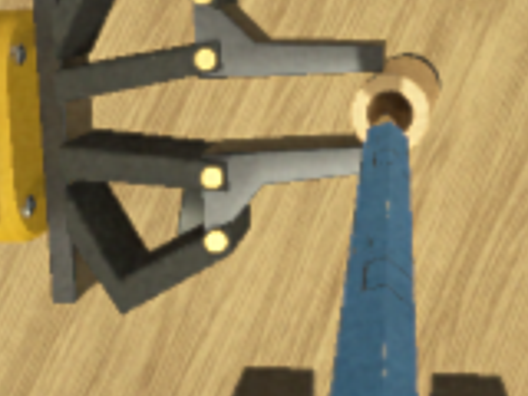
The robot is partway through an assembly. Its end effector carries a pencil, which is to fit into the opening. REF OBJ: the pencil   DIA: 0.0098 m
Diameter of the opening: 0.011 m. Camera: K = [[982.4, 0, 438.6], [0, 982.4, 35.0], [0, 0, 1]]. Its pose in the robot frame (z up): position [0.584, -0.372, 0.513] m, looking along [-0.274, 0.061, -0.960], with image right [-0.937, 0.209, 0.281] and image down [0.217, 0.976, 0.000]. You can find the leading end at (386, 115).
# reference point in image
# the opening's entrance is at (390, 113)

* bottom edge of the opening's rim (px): (390, 137)
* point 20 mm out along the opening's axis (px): (380, 128)
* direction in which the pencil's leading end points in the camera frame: [-0.04, -0.16, 0.99]
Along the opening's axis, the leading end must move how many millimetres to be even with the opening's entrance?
Unclear when looking along the axis: roughly 0 to 15 mm. A look from the side would settle it.
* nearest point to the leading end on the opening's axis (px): (388, 116)
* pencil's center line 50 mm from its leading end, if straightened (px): (358, 160)
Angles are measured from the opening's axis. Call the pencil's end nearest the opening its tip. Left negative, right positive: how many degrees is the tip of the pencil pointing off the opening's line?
-5°
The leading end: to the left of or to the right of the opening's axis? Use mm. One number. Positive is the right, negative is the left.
0
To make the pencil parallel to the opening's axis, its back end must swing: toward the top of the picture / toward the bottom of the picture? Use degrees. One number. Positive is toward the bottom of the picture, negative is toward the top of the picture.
-5
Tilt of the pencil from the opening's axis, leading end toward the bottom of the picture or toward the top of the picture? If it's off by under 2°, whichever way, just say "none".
up
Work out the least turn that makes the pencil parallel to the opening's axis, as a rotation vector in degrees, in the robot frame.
[6, 4, -2]
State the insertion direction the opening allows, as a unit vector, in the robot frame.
[-0.33, 0.00, -0.94]
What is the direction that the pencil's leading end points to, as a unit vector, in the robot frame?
[-0.27, -0.11, -0.96]
